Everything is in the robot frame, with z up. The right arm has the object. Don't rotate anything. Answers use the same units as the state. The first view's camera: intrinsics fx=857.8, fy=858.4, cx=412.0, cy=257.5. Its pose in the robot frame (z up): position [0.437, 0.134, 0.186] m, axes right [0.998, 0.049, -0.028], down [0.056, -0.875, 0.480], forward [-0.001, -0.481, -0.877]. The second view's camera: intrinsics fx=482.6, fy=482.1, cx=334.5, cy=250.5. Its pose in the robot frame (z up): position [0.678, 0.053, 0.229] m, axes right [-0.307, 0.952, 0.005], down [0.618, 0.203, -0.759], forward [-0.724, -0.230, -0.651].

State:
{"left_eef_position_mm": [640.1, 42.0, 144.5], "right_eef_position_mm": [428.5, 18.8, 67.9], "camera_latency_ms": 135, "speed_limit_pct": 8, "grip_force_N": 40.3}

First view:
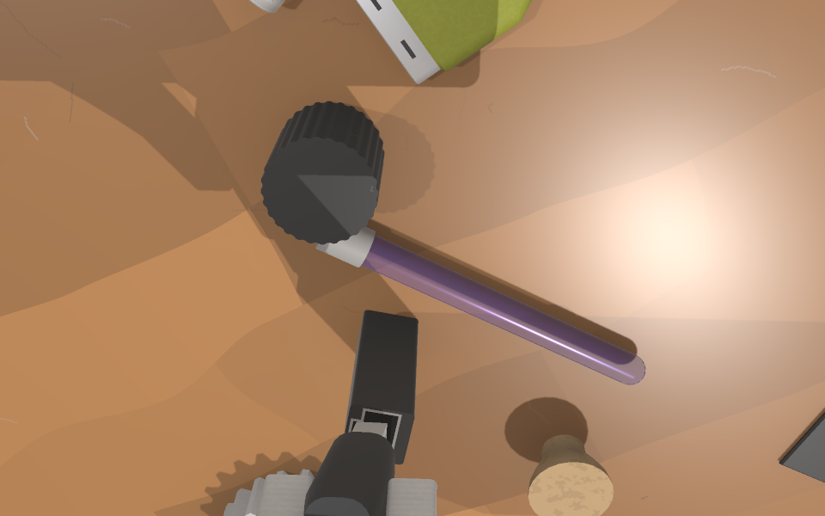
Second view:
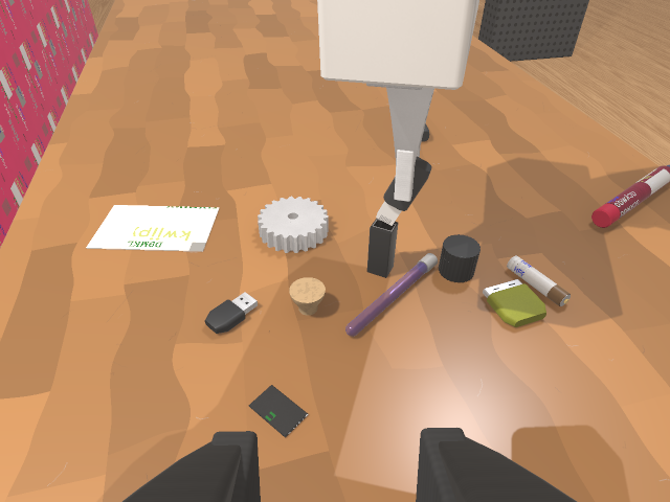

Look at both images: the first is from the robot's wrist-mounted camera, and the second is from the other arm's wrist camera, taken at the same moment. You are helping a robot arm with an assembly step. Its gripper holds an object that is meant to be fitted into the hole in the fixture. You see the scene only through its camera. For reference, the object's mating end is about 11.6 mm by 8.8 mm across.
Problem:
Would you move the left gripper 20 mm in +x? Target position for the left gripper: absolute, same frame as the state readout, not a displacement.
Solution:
[660.1, 42.0, 144.5]
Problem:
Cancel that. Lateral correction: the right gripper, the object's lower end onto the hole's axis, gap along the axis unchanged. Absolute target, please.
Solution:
[429.6, 19.1, 67.9]
